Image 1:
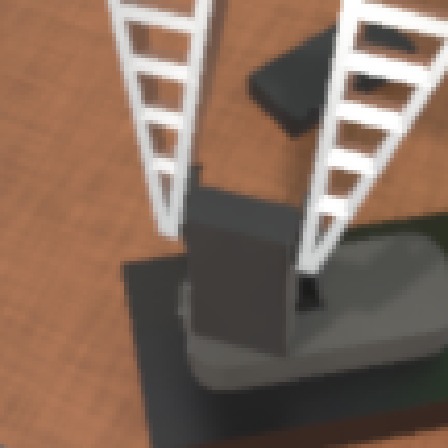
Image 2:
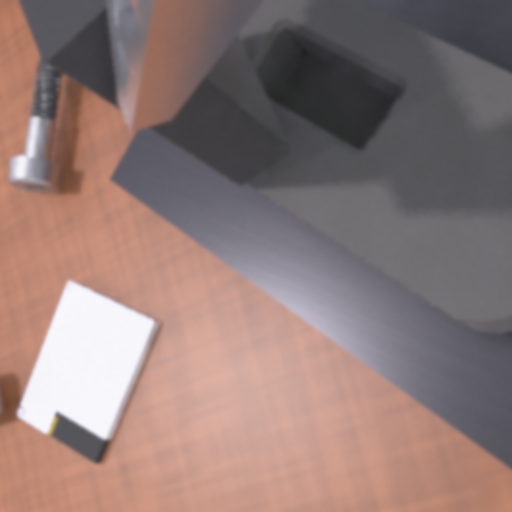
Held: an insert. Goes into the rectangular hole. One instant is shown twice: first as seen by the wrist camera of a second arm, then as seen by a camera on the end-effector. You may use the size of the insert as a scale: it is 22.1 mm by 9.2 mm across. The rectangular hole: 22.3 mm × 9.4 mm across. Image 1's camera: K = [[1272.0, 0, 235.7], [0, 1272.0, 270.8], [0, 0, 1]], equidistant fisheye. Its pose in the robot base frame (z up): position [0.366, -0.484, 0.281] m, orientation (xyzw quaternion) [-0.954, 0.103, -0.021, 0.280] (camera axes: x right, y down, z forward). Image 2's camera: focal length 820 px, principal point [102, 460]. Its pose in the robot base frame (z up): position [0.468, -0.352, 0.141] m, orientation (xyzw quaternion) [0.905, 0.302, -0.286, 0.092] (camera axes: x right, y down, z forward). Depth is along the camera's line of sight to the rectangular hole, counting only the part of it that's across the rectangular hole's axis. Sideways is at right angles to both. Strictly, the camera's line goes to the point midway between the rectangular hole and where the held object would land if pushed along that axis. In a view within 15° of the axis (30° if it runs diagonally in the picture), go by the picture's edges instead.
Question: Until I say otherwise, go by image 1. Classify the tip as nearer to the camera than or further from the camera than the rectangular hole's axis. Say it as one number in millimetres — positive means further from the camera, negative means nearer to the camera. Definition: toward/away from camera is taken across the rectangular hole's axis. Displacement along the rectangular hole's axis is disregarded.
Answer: -9.8

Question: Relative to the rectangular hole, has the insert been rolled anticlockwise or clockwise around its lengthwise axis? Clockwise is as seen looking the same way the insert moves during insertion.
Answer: Clockwise

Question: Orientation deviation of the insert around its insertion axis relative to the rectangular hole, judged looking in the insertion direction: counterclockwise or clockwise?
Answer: clockwise

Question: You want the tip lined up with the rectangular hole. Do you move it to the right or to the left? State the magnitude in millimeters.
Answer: 6.7 mm right

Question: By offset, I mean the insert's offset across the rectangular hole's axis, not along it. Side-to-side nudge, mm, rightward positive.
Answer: 6.7 mm
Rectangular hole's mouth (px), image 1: [272, 297]
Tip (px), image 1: [243, 329]
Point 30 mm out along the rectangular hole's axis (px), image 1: [272, 223]
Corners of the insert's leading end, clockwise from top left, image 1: [203, 300], [295, 324], [284, 358], [190, 333]
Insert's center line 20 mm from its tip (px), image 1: [241, 282]
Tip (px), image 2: [236, 108]
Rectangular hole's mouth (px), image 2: [318, 84]
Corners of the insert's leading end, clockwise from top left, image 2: [185, 69], [235, 29], [292, 151], [238, 188]
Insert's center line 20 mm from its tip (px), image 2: [168, 53]
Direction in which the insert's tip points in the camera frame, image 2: [0.57, 0.01, 0.82]
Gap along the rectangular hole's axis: 2.1 mm
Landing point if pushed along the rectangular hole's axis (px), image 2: [243, 113]
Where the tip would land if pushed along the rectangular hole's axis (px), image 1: [243, 333]

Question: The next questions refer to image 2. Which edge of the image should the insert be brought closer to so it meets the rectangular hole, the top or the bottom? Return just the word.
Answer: top
